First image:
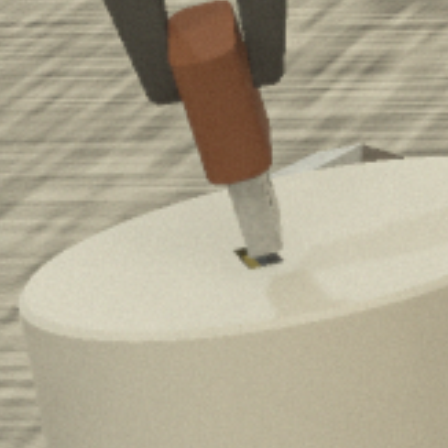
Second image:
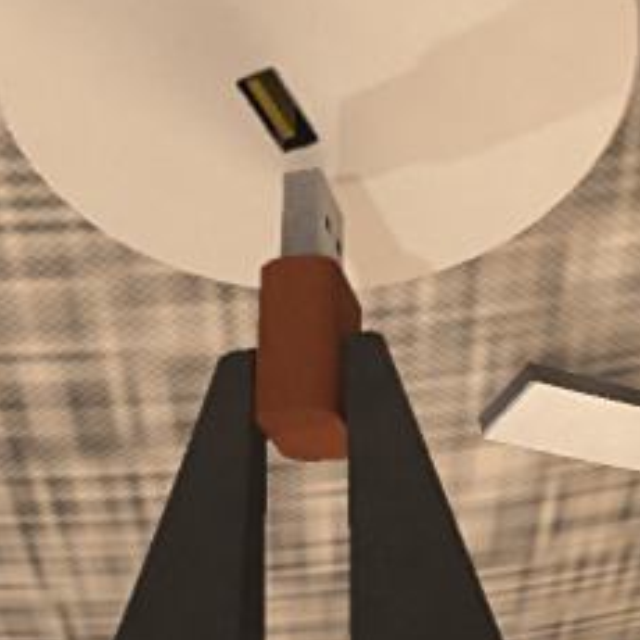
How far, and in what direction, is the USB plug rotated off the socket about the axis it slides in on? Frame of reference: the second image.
13 degrees clockwise
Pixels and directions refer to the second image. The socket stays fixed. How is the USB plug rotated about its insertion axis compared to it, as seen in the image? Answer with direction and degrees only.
clockwise 13 degrees
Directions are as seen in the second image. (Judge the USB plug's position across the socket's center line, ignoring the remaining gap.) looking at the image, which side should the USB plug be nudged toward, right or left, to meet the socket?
left
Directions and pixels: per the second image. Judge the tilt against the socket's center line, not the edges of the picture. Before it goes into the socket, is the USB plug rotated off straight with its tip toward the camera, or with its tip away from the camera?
It's rotated with its tip toward the camera.
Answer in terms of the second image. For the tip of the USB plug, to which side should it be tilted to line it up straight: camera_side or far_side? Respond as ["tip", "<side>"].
["tip", "far_side"]
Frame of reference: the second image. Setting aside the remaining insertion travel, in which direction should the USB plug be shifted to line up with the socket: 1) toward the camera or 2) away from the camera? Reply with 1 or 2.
1
